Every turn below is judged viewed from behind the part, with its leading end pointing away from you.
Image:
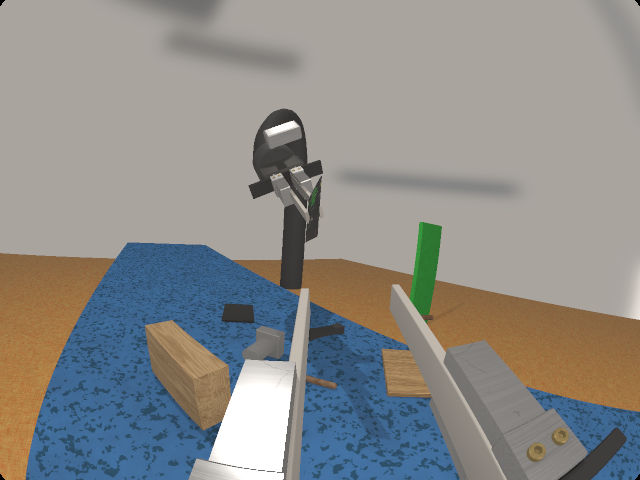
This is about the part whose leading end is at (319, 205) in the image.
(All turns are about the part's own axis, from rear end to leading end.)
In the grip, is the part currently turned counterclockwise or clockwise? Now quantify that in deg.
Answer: Counterclockwise, 27°

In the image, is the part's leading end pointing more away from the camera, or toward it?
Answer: Toward
